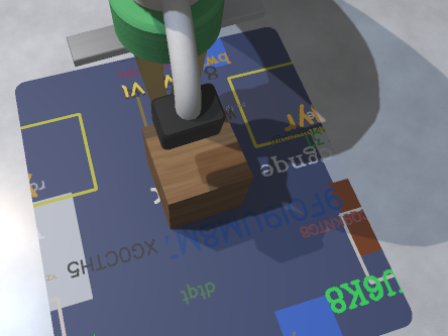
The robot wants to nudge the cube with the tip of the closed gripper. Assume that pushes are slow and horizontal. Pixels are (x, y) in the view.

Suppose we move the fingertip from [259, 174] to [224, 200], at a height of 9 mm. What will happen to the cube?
It slides, and turns clockwise by about 30° (seen from above).

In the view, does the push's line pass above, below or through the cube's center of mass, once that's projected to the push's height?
Below it
